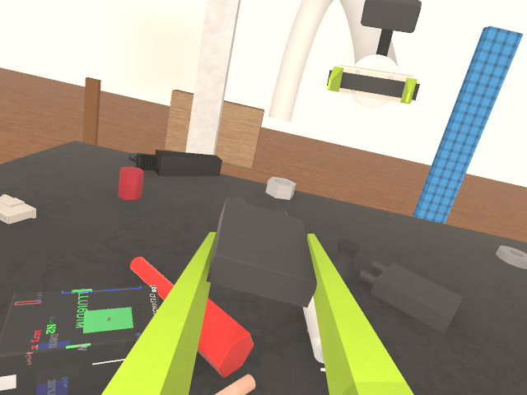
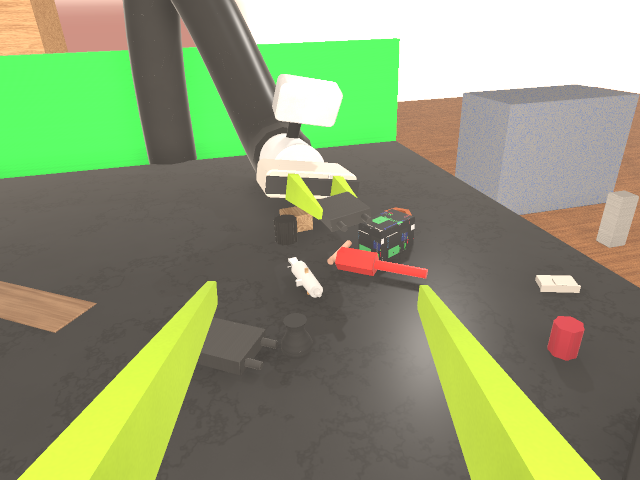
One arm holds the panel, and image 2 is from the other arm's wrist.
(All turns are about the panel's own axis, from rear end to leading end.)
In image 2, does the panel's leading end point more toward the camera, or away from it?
toward
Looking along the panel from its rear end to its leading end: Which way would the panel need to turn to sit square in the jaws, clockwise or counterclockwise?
counterclockwise
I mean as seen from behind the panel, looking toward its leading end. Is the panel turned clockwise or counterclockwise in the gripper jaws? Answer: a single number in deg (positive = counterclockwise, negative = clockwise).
-18
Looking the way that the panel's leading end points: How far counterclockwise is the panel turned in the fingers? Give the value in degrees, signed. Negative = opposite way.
-18
